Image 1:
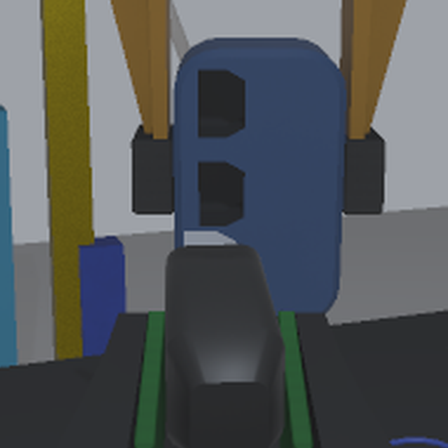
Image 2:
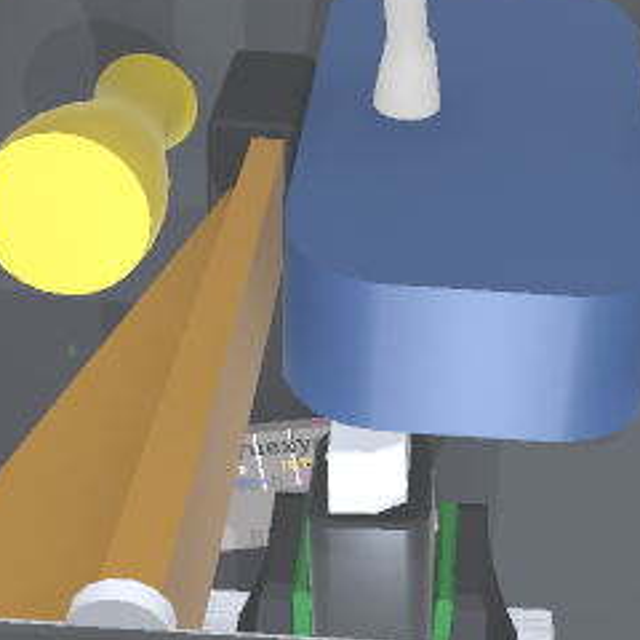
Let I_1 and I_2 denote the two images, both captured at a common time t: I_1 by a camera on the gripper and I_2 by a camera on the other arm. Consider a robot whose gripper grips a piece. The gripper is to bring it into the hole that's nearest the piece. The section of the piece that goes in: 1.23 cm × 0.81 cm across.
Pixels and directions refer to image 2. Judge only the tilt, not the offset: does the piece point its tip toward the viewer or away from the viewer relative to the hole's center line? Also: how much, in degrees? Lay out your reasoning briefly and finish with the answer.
Tip at (370, 412)
30 mm back along its center line: (375, 606)
If it were straight, that would be at (361, 604)
The difference has a component of 1.6 px toward the viewer
At about 6.93 px/mm, that's 1.6 / 6.93 = 0.2 mm
Its back end leans asin(0.2 / 30) = 0° that way
=> 0°

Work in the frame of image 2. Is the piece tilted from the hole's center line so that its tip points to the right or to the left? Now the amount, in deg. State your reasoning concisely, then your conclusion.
Tip at (370, 412)
30 mm back along its center line: (375, 606)
If it were straight, that would be at (361, 604)
The difference has a component of 13.8 px to the right
At about 8.46 px/mm, that's 13.8 / 8.46 = 1.6 mm
Its back end leans asin(1.6 / 30) = 3° that way, so its tip points to the left
=> Left, 3°

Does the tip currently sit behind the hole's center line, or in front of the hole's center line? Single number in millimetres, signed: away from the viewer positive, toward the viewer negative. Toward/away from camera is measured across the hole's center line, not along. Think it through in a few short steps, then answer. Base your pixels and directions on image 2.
Image 2: tip at (370, 412), hole at (398, 244)
Image 1: tip at (210, 267), hole at (221, 194)
Let g be the gap along the axis, d the offset away from image 2's camera, and s the offset to the right in image 2
s ≈ -2.0 mm
In image 2 it looks 18.2 mm out along the axis: 0.81 g - 0.59 d - 0.01 s = 18.2
In image 1 it looks 11.2 mm out along the axis: 0.33 g + 0.94 d + 0.07 s = 11.2
Solving: g = 24.9 mm, d = 3.3 mm
=> 3.3
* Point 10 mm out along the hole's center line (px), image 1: (222, 213)
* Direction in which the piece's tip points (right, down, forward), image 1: [-0.05, -0.20, 0.98]
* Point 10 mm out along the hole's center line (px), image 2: (394, 324)
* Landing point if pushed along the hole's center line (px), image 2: (379, 223)
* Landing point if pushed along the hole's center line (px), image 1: (210, 211)

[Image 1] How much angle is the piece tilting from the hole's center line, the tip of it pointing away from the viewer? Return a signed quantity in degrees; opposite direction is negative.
0

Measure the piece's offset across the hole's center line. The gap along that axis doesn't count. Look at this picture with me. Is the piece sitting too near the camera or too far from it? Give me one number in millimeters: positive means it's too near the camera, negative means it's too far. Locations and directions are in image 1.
-3.2 mm
